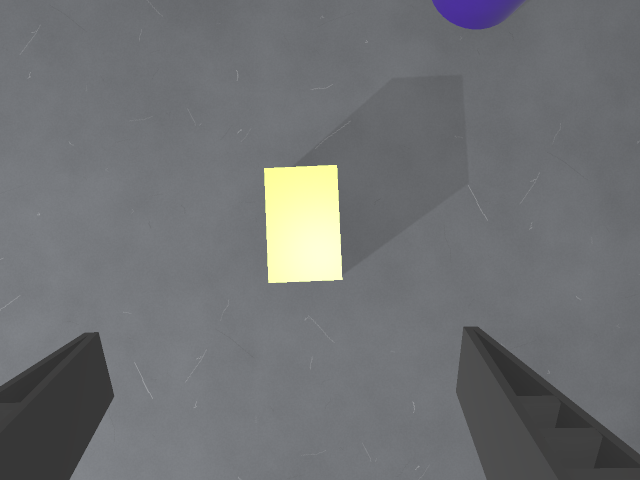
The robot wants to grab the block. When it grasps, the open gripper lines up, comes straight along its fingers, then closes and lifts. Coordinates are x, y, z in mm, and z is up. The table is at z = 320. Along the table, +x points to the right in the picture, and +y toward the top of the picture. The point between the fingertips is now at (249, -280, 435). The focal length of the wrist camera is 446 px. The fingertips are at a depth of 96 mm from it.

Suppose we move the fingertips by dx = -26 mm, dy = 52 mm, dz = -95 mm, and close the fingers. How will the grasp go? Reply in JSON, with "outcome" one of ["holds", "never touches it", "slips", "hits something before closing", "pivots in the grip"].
{"outcome": "hits something before closing"}

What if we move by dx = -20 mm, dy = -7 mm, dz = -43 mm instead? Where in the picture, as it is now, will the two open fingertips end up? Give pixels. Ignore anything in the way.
(110, 357) and (354, 353)

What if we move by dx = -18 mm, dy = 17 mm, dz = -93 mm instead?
(172, 275) and (350, 272)

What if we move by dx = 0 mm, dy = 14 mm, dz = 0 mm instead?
(109, 300) and (459, 294)

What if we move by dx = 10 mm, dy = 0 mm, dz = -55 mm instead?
(216, 327) and (441, 324)

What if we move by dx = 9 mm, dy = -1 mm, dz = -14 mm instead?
(168, 355) and (478, 350)

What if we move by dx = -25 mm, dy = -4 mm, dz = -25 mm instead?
(62, 359) and (339, 355)
